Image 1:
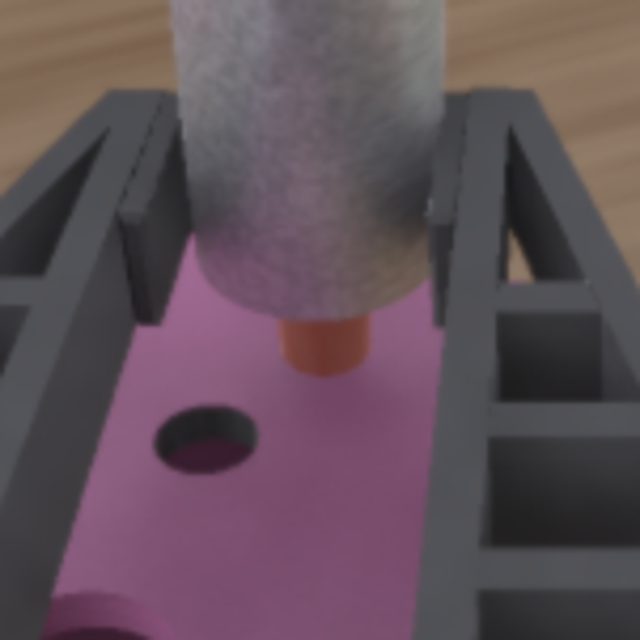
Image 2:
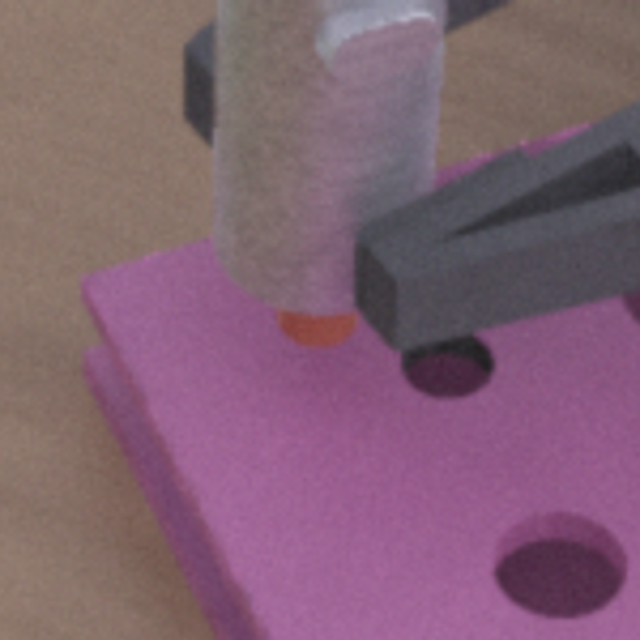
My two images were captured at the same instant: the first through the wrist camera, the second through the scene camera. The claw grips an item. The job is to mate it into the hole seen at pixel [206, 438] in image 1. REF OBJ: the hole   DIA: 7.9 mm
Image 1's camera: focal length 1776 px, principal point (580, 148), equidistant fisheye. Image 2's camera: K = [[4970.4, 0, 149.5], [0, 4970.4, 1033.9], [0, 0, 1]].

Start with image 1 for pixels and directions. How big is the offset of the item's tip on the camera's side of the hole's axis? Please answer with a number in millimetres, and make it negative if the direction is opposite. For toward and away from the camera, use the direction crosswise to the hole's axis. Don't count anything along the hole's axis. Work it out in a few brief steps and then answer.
Image 1: lower end at (325, 347), hole at (206, 438)
Image 2: lower end at (317, 318), hole at (447, 363)
Let g be the gap along the axis, d the offset away from image 1's camera, and s the offset to the right in image 1
s ≈ 9.7 mm
In image 1 it looks 5.5 mm out along the axis: 0.76 g + 0.65 d - 0.03 s = 5.5
In image 2 it looks 3.1 mm out along the axis: 0.65 g - 0.59 d + 0.48 s = 3.1
Solving: g = 2.8 mm, d = 5.7 mm
Answer: -5.7
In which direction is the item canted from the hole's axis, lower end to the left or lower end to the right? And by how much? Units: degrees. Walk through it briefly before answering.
Lower end at (325, 347)
20 mm back along its center line: (312, 124)
If it were straight, that would be at (306, 120)
The difference has a component of 5.3 px to the right
At about 14.45 px/mm, that's 5.3 / 14.45 = 0.4 mm
Its top leans asin(0.4 / 20) = 1° that way, so its lower end points to the left
Answer: 1° left
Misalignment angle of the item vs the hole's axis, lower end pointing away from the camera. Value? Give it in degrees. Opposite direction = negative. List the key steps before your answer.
Lower end at (325, 347)
20 mm back along its center line: (312, 124)
If it were straight, that would be at (306, 120)
The difference has a component of 5.1 px nearer to the camera
At about 7.46 px/mm, that's 5.1 / 7.46 = 0.7 mm
Its top leans asin(0.7 / 20) = 2° that way, so its lower end points further from the camera
Answer: 2
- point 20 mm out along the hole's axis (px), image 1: (173, 213)
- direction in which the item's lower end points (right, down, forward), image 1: [-0.04, 0.83, 0.55]
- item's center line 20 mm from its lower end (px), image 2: (325, 147)
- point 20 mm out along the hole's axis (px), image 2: (458, 200)
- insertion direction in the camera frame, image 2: [0.01, 0.54, 0.84]
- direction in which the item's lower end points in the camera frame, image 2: [0.00, 0.58, 0.82]
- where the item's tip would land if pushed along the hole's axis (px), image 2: (316, 340)
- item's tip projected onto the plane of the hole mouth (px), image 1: (328, 375)
